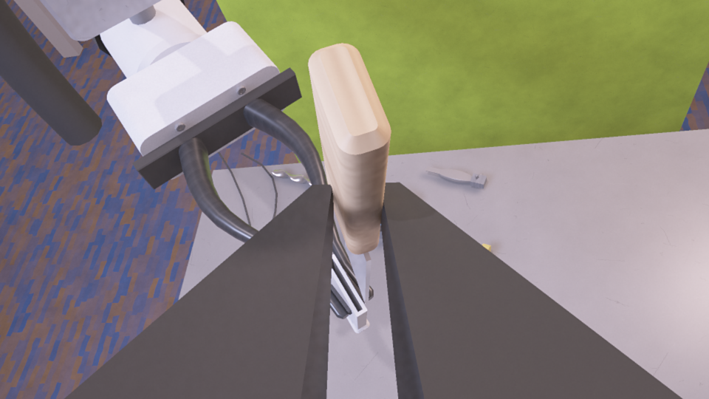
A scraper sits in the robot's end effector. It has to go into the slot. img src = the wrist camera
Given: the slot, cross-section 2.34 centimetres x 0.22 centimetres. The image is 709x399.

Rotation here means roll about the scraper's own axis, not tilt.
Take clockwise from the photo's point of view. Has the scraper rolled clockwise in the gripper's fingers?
No

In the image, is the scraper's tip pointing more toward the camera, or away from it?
Away

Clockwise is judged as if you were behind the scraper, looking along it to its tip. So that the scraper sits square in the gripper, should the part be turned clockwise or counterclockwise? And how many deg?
18° clockwise

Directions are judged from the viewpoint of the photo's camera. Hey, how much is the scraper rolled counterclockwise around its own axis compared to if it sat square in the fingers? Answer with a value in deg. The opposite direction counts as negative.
18
